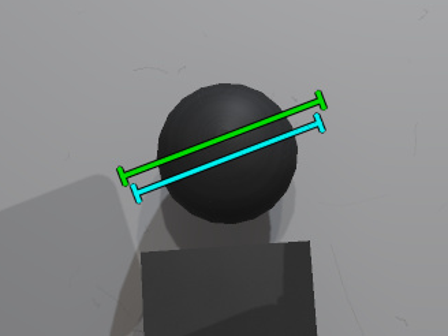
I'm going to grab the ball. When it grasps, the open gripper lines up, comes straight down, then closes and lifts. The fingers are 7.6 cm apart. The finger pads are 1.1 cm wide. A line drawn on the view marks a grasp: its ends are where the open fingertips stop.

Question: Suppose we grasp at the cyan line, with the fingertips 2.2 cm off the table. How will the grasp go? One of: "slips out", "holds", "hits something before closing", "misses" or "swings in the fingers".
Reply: holds
